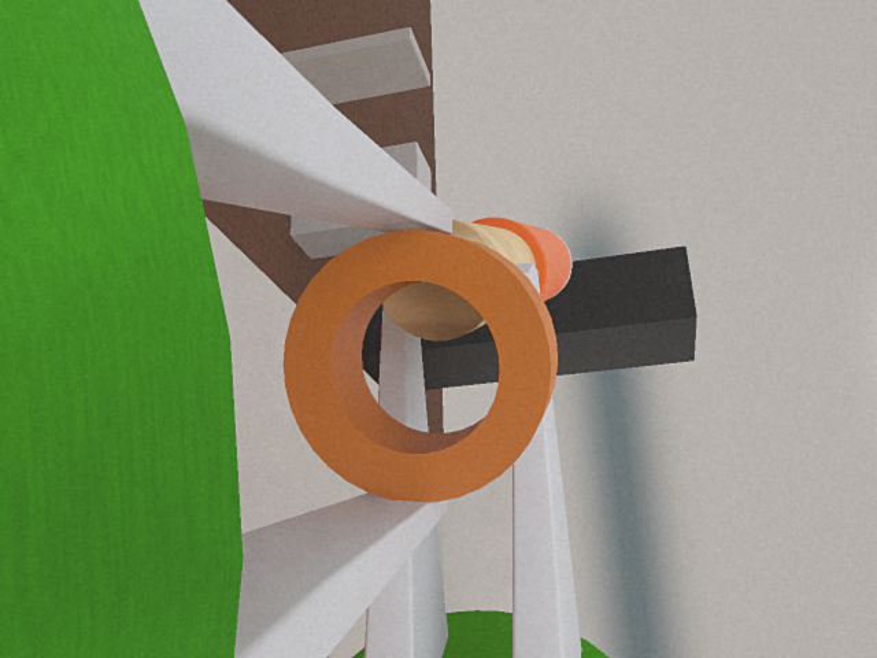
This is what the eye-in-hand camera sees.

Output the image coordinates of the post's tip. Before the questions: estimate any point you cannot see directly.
(437, 279)
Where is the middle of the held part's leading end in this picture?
(435, 357)
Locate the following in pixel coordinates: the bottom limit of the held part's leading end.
(435, 476)
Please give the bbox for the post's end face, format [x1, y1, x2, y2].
[378, 218, 497, 340]
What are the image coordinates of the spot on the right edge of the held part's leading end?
(557, 360)
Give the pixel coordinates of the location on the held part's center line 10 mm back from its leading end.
(423, 362)
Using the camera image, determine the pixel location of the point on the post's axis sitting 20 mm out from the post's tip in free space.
(409, 283)
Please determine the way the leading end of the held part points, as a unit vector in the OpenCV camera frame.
[0.19, -0.06, 0.98]
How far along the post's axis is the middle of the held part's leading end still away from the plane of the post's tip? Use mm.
Can't tell exactly from nearly end-on: roughly 0 to 7 mm. A side view would settle it.
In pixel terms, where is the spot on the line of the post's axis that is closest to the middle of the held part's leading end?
(433, 280)
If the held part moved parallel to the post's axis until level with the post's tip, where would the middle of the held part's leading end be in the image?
(438, 355)
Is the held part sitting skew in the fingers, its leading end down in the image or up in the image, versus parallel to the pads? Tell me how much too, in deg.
3° up
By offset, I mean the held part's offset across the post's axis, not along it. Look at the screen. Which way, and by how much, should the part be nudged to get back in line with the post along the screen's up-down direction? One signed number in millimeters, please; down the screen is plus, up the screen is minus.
-14 mm
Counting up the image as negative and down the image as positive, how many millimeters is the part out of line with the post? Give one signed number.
+14 mm
